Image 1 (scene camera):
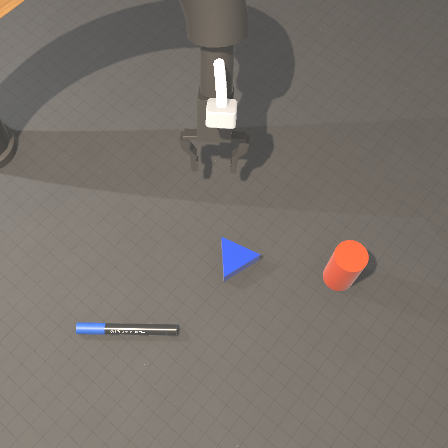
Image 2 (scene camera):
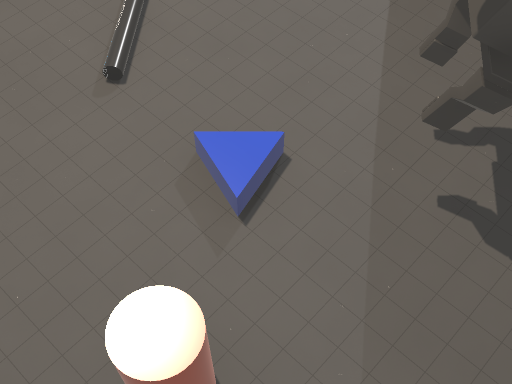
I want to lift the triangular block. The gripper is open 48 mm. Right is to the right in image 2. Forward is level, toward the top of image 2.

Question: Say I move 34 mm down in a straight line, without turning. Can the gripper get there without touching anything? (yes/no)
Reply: yes
